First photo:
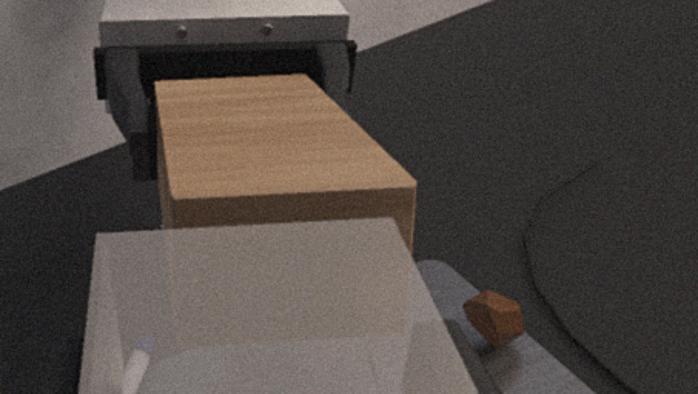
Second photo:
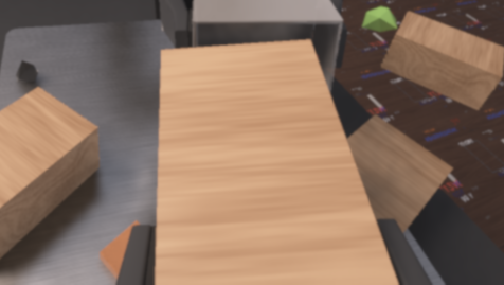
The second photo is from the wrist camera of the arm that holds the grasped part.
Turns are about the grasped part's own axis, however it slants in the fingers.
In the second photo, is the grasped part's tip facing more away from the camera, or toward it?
away

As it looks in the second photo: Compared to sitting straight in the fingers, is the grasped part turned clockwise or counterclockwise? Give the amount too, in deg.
0°

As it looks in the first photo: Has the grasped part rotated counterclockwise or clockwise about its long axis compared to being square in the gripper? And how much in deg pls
0°
